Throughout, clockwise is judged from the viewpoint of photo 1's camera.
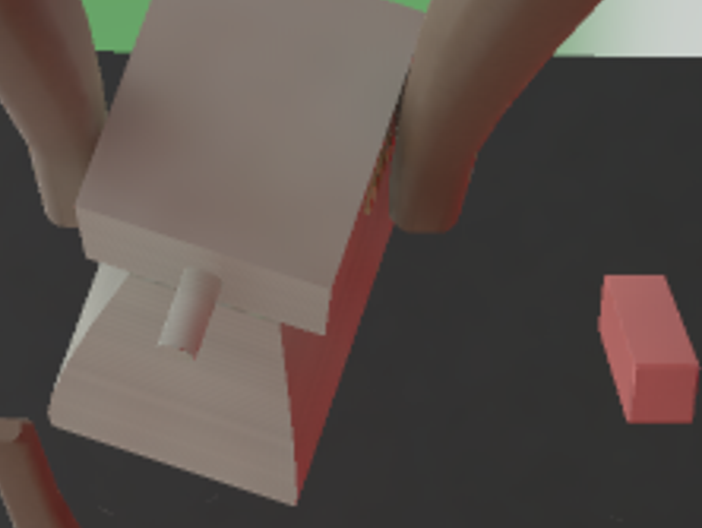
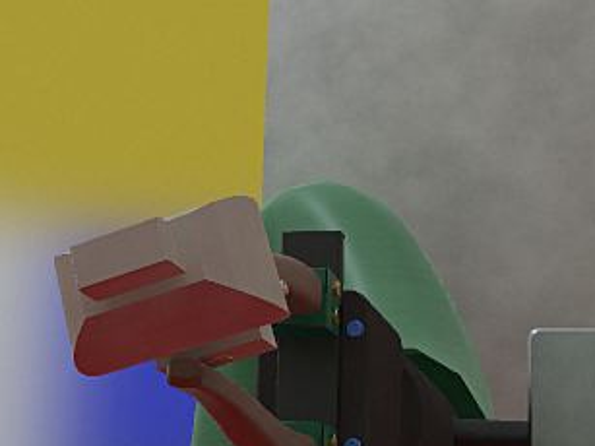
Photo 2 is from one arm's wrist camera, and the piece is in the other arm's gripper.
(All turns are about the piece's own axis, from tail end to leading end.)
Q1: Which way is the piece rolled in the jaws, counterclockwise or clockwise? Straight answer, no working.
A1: Clockwise
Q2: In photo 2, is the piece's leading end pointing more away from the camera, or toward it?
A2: Toward
